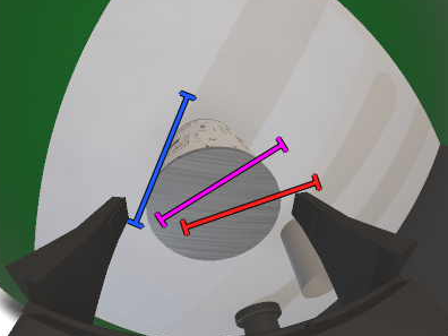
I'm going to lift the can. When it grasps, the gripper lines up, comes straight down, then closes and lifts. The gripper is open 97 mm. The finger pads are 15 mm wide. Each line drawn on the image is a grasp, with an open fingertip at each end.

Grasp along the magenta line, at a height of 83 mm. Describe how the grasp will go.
It's held firmly, and lifts cleanly.
